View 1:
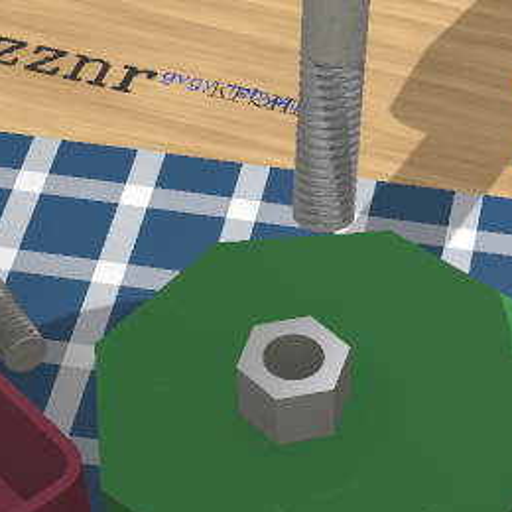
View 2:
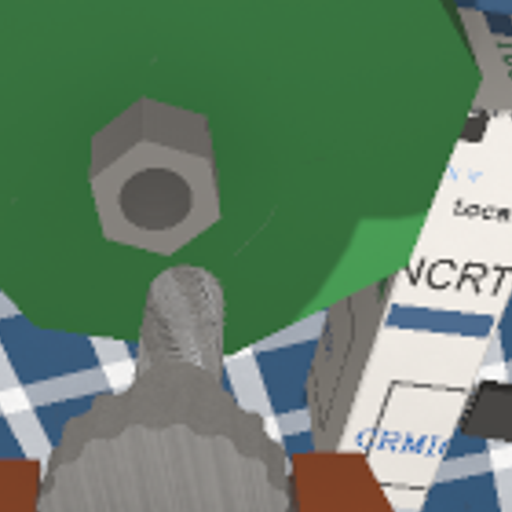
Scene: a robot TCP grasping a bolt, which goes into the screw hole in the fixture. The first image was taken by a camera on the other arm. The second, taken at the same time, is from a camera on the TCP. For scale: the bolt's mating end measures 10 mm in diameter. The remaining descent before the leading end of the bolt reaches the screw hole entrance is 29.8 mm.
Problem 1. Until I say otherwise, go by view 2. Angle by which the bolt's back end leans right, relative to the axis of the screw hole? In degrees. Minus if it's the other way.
-3
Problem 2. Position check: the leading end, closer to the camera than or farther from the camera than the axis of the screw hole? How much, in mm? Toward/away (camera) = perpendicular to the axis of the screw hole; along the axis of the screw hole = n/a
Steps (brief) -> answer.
View 2: leading end at (185, 300), screw hole at (155, 199)
View 1: leading end at (323, 217), screw hole at (293, 357)
Let g be the gap along the axis, d the offset away from view 2's camera, and s the offset to the right in view 2
s ≈ 3.6 mm
In view 2 it looks 12.5 mm out along the axis: 0.54 g + 0.84 d - 0.01 s = 12.5
In view 1 it looks 21.6 mm out along the axis: 0.67 g - 0.66 d - 0.34 s = 21.6
Solving: g = 29.9 mm, d = -4.3 mm
So: closer, 4.3 mm
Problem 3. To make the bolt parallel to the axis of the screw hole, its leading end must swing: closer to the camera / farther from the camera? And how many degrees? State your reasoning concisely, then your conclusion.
If it were straight, the bolt would be seen about 37° from end-on
It's seen about 23° from end-on
Its back end leans 37 - 23 = 14° closer to the camera, so its leading end points farther from the camera
So: closer, 14 degrees
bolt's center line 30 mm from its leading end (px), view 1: (334, 35)
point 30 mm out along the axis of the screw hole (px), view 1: (290, 227)
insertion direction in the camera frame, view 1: [-0.02, 0.57, 0.82]
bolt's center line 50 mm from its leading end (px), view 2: (166, 507)
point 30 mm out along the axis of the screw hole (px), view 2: (157, 329)
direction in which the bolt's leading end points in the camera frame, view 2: [0.08, -0.50, 0.86]
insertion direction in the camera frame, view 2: [0.01, -0.70, 0.72]
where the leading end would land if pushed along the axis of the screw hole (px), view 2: (180, 172)
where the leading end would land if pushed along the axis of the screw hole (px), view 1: (323, 346)
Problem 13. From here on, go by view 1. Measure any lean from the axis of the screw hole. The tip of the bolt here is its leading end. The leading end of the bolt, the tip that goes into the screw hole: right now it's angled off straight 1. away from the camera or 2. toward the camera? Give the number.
2
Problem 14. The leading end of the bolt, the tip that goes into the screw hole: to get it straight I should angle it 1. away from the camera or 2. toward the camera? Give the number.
1
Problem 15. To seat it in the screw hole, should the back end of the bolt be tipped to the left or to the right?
left
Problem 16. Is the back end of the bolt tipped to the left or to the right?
right
